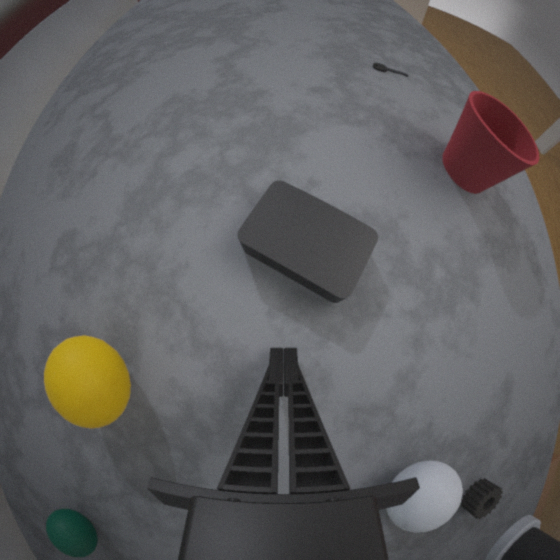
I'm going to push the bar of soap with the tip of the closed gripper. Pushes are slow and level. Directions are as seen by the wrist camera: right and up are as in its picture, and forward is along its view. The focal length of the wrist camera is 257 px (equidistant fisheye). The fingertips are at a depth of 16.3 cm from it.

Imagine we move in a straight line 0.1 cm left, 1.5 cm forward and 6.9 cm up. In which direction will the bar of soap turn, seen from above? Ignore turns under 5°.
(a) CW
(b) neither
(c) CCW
a

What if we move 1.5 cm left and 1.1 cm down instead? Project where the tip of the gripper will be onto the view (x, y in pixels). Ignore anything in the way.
[260, 369]

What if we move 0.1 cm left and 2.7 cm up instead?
[282, 313]

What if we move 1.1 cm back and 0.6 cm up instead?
[283, 350]

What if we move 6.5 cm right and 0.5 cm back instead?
[380, 352]
